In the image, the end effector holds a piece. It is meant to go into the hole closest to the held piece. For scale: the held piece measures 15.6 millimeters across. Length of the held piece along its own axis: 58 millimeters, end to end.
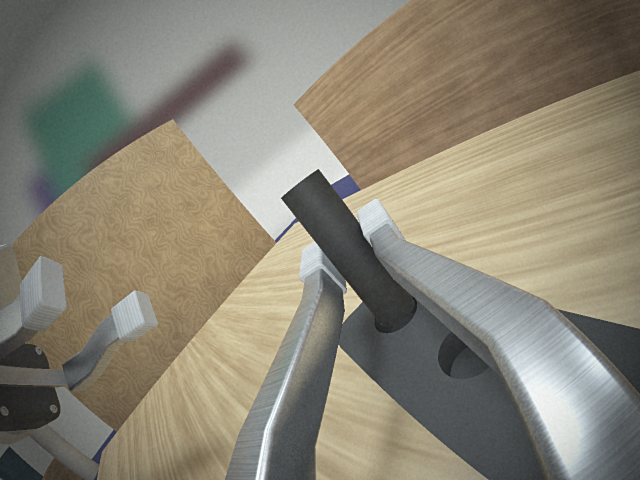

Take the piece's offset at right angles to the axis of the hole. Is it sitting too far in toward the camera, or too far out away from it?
Too far in toward the camera
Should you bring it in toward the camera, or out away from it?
Out away from it
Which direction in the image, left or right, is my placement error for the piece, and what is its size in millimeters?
Right, 0.8 mm
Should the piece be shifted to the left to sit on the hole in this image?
Yes
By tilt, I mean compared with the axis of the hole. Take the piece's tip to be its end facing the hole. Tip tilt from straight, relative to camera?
6° toward the camera.
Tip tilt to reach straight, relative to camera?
6° away from the camera.
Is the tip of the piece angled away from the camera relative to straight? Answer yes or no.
no
